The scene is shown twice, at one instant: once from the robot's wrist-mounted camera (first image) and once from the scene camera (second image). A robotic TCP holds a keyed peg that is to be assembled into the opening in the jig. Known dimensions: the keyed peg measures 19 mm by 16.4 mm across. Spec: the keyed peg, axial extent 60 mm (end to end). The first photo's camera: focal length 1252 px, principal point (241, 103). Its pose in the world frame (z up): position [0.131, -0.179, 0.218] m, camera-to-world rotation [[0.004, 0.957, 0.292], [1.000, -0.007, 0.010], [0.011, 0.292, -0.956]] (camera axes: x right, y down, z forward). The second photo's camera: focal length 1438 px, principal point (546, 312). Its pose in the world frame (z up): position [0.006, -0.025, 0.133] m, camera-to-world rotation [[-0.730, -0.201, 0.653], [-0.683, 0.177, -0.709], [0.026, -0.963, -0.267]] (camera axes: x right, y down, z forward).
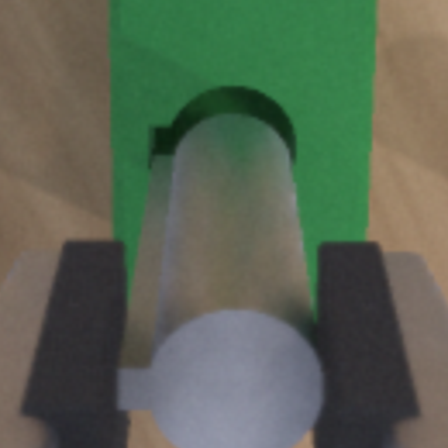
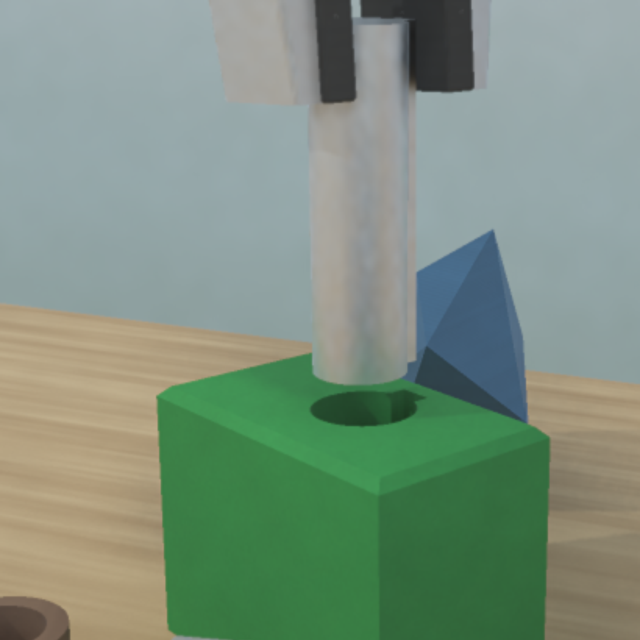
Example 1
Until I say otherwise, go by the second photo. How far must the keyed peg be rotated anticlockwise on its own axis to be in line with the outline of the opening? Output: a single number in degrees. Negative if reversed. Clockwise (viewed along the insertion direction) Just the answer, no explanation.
0
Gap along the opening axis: 6.7 mm
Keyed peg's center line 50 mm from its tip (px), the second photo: (357, 80)
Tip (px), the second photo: (360, 370)
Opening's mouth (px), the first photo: (232, 147)
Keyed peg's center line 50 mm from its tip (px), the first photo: (234, 341)
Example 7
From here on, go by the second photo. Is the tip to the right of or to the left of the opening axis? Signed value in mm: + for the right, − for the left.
-0.6
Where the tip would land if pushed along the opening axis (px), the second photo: (360, 406)
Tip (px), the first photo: (232, 170)
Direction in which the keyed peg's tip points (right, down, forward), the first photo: [-0.01, -0.29, 0.96]
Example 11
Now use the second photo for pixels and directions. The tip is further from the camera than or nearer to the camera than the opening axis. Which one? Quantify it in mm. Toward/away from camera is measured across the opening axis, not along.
Further, 0.7 mm
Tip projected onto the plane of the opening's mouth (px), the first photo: (231, 154)
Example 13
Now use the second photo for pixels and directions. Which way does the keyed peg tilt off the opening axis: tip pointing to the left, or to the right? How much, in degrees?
0 deg
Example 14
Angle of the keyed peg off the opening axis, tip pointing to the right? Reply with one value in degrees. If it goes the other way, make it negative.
0
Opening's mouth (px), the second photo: (363, 408)
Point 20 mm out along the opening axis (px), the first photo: (232, 198)
